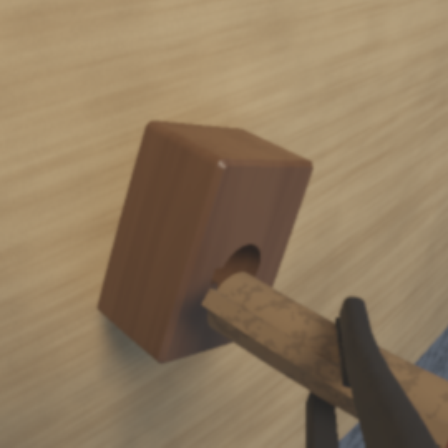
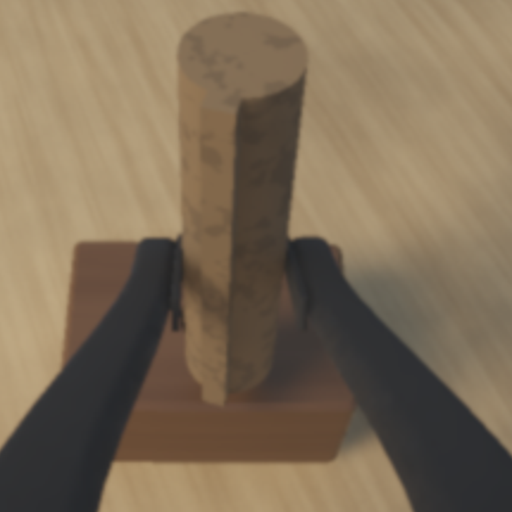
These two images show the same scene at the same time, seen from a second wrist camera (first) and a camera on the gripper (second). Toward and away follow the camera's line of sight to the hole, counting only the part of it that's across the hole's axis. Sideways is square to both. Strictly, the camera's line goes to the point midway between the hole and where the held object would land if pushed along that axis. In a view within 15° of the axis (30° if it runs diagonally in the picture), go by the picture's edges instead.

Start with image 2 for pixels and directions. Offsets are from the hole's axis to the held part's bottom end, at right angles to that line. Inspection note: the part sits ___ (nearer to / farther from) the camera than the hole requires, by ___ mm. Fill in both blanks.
Nearer to, 15 mm
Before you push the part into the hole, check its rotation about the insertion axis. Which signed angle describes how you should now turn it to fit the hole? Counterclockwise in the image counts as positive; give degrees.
+17.1°
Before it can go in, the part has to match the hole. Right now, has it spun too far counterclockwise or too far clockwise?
clockwise
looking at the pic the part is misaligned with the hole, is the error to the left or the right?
to the right
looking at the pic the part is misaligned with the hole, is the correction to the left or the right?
to the left
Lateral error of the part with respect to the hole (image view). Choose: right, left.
Right
